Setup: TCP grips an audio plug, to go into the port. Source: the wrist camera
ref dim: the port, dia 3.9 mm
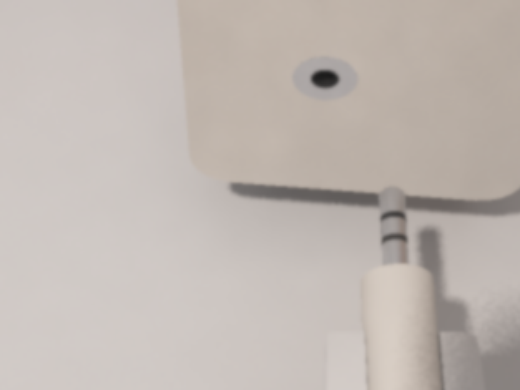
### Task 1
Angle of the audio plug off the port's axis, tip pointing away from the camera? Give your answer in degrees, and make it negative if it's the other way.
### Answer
0

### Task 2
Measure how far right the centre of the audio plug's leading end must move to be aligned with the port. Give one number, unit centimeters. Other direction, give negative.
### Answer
-0.95

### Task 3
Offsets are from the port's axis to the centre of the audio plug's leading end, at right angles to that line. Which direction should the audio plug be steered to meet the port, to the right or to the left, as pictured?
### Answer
It should be steered to the left.

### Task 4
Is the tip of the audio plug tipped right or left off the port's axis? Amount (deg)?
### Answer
3° left

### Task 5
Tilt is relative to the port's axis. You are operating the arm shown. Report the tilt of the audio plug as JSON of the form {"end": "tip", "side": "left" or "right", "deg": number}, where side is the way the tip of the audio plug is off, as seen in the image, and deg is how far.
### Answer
{"end": "tip", "side": "left", "deg": 3}

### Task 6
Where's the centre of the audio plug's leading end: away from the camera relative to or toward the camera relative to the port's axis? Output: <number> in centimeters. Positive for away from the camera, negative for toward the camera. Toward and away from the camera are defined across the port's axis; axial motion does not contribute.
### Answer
1.18

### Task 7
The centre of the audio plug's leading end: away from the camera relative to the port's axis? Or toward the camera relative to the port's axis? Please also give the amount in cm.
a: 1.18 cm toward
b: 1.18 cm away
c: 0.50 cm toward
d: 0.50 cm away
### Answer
b
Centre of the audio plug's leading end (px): [391, 191]
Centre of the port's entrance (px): [324, 78]
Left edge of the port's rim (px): [310, 78]
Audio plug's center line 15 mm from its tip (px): [397, 288]
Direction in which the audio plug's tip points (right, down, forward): [0.03, -0.89, 0.46]
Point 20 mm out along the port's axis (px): [317, 206]
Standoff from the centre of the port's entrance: 0.97 cm
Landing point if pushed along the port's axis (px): [392, 134]
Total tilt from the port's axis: 3°
